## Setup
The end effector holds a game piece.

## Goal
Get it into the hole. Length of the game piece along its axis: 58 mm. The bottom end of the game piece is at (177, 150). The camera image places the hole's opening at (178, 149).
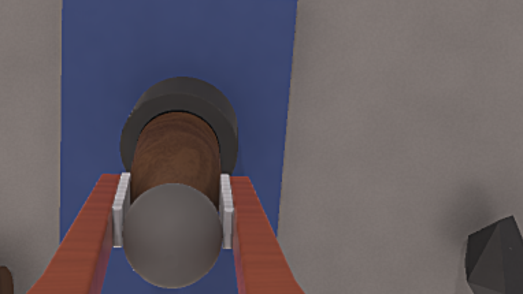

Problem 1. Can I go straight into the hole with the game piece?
Not yet. Tilt the game piece's back end 4.2 degrees left, pivoting on its leading end. Then guide it straight in.
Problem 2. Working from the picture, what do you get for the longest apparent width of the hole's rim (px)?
83
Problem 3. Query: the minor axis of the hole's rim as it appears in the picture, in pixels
78
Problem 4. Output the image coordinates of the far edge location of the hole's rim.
(168, 186)
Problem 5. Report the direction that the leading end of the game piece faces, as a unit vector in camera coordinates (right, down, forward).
[0.00, -0.20, 0.98]
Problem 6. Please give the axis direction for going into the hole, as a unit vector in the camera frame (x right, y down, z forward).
[0.07, -0.19, 0.98]
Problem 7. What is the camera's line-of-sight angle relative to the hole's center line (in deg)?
21.8
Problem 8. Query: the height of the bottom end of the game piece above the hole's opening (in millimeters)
0.9
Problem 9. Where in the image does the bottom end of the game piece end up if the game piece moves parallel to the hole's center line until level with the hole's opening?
(178, 149)
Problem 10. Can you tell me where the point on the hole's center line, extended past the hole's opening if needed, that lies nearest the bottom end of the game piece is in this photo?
(177, 150)
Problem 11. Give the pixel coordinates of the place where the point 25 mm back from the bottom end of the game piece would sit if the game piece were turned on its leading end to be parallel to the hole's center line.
(167, 188)
